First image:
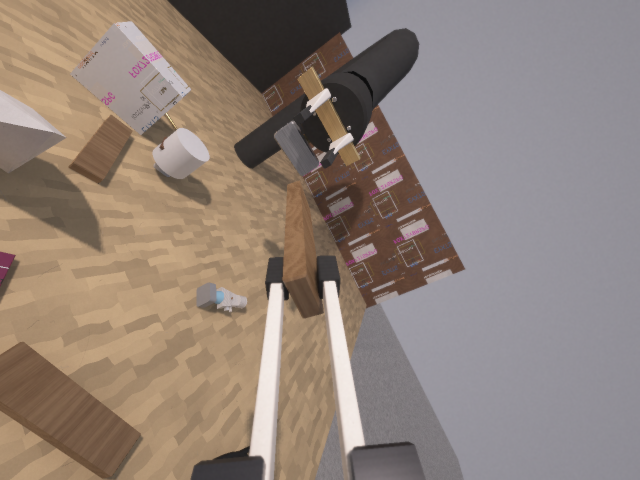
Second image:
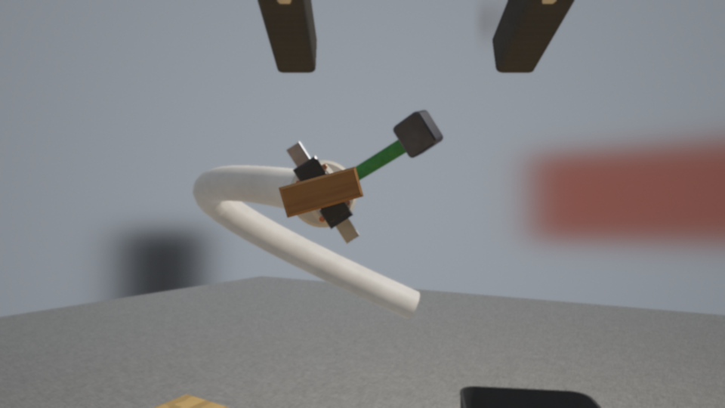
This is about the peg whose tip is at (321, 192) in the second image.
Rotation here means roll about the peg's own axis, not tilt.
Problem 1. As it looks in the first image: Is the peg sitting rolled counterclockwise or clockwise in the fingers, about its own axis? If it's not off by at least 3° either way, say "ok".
counterclockwise
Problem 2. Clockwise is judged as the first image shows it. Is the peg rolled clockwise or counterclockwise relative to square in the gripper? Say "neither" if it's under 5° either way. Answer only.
counterclockwise
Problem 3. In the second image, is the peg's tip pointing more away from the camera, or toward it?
toward
